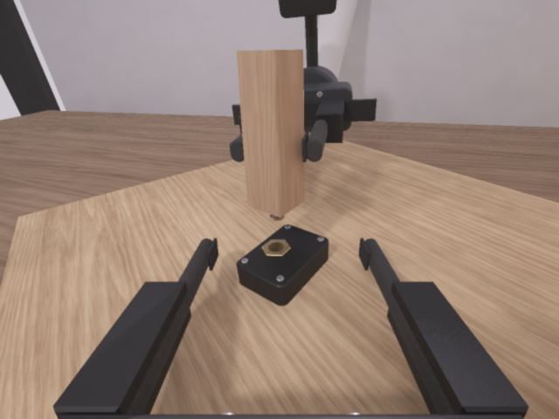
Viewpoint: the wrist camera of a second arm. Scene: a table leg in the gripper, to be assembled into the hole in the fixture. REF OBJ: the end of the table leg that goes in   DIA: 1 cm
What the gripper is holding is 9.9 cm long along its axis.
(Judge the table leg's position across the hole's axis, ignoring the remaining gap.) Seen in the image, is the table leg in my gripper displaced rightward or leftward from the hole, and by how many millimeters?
Rightward, 2.3 mm
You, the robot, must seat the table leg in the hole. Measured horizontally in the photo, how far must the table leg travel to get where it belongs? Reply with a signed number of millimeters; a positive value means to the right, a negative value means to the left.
-2.3 mm
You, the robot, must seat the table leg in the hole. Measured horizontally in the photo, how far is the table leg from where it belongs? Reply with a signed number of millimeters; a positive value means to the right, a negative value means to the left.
+2.3 mm
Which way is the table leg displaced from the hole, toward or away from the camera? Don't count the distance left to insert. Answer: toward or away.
away
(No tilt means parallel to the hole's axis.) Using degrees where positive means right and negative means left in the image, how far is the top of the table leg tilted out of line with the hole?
2°
